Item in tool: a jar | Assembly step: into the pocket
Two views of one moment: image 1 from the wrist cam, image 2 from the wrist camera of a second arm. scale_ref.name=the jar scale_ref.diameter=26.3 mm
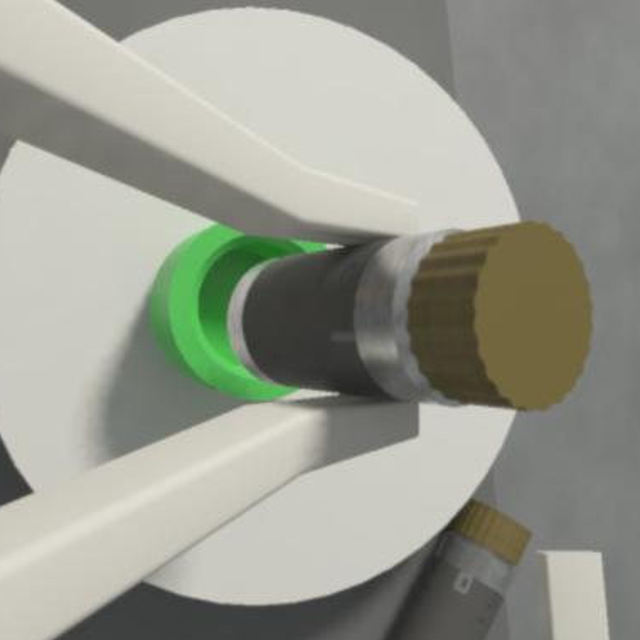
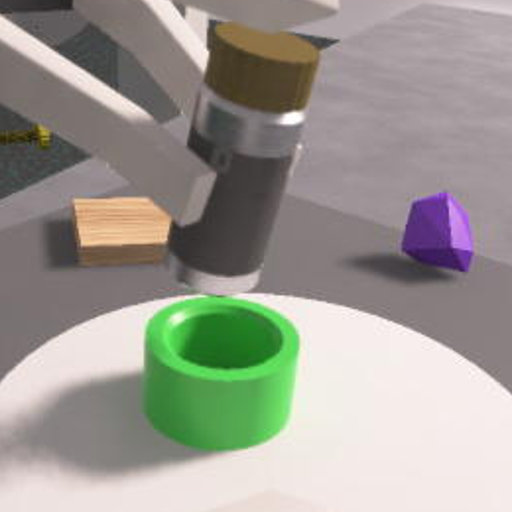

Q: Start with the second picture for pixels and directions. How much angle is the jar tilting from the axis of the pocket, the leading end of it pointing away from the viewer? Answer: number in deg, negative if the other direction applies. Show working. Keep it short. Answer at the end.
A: If it were straight, the jar would be seen about 63° from end-on
It's seen about 57° from end-on
Its back end leans 63 - 57 = 6° toward the viewer, so its leading end points away from the viewer
=> 6
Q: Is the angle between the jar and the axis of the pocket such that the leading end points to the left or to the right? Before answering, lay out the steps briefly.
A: Leading end at (210, 272)
50 mm back along its center line: (253, 100)
If it were straight, that would be at (223, 88)
The difference has a component of 30.9 px to the right
At about 4.19 px/mm, that's 30.9 / 4.19 = 7.4 mm
Its back end leans asin(7.4 / 50) = 9° that way, so its leading end points to the left
=> left
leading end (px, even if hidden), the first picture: (280, 322)
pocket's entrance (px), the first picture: (264, 306)
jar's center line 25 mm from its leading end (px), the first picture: (354, 320)
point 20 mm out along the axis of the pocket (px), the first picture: (295, 304)
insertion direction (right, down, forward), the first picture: [-0.46, 0.00, 0.89]
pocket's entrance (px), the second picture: (223, 334)
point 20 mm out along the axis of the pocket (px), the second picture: (228, 272)
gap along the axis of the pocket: 19.9 mm
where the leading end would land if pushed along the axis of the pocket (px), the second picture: (205, 334)
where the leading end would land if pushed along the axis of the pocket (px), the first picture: (250, 321)
